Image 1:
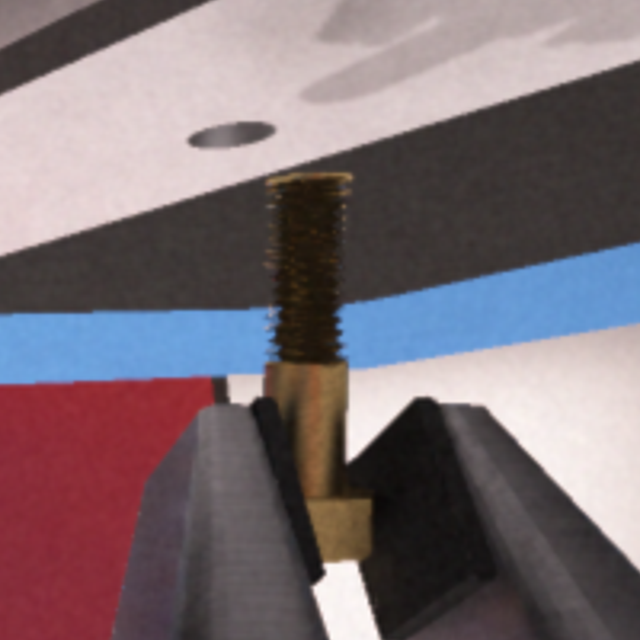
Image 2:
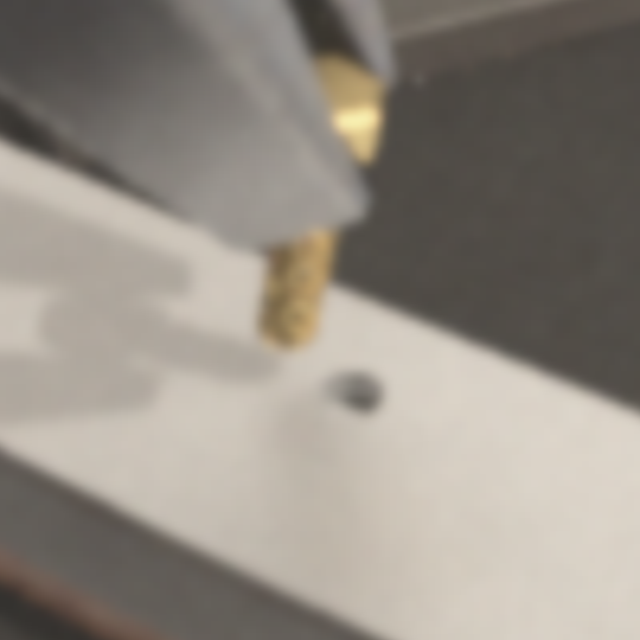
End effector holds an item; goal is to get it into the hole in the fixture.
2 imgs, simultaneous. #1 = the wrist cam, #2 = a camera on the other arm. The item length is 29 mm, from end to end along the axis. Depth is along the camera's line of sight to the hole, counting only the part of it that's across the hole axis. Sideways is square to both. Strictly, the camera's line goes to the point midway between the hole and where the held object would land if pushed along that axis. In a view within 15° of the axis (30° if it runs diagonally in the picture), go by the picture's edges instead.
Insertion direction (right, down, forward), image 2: [-0.01, 0.77, 0.64]
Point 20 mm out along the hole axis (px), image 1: [243, 381]
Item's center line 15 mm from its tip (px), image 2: [306, 210]
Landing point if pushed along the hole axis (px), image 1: [304, 108]
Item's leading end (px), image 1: [308, 175]
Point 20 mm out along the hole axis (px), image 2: [333, 234]
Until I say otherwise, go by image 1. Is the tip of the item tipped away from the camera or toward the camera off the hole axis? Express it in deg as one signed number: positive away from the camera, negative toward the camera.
-12
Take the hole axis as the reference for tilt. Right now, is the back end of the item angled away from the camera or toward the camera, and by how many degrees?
Away from the camera, 12 degrees
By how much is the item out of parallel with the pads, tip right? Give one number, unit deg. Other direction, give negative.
-2
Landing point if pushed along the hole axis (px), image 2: [291, 370]
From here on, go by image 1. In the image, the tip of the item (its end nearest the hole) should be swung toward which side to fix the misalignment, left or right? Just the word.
left
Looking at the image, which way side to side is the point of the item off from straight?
Right
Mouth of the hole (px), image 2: [350, 394]
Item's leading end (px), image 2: [286, 331]
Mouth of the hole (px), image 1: [231, 135]
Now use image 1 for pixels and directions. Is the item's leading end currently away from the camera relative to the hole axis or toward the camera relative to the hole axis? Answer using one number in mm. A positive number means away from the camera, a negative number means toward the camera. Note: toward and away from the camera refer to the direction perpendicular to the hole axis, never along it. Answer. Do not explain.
-4.2
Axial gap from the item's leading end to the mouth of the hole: 5.2 mm
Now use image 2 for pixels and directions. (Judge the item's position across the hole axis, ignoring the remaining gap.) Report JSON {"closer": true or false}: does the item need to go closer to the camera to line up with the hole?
{"closer": true}
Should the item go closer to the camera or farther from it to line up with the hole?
Closer
